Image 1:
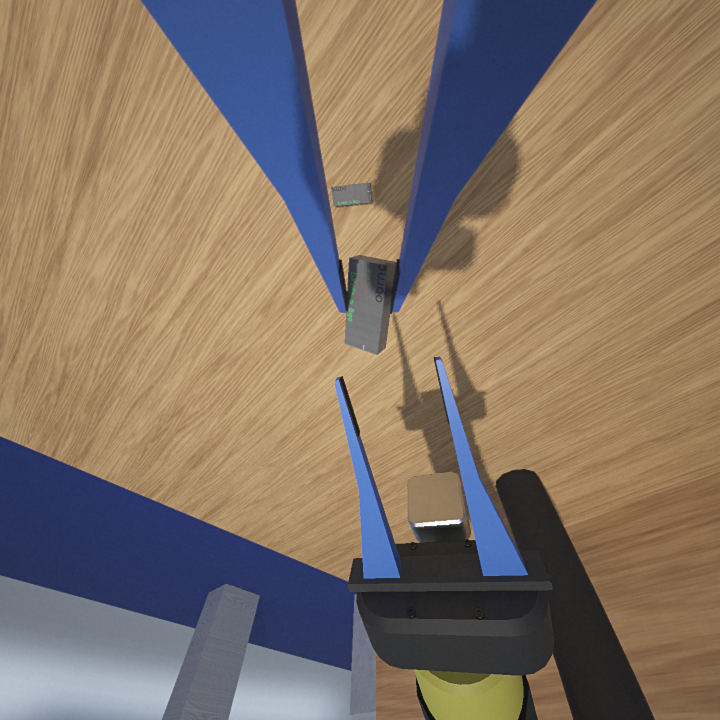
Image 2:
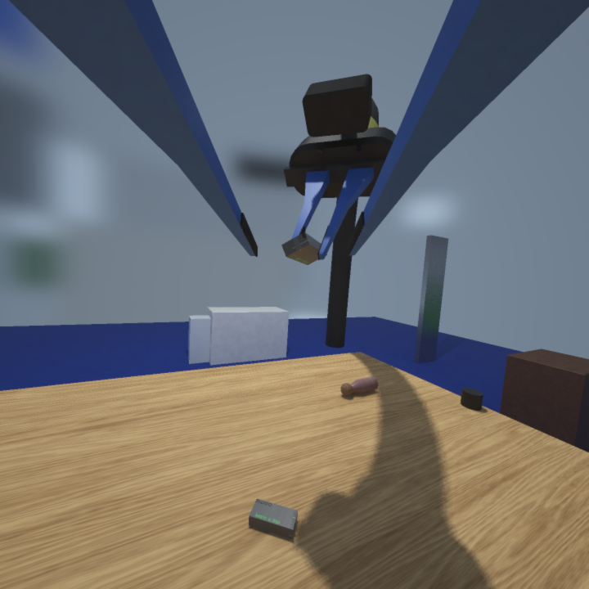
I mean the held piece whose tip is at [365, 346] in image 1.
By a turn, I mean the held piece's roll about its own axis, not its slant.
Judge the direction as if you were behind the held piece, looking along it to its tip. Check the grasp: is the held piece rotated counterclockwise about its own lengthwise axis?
no

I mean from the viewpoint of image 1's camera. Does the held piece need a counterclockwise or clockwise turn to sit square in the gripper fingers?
counterclockwise

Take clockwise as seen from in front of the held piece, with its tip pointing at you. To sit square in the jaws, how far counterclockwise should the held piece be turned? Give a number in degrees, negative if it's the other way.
-28.5

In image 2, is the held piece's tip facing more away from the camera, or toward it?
toward

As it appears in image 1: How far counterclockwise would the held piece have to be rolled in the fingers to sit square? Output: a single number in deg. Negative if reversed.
28.5
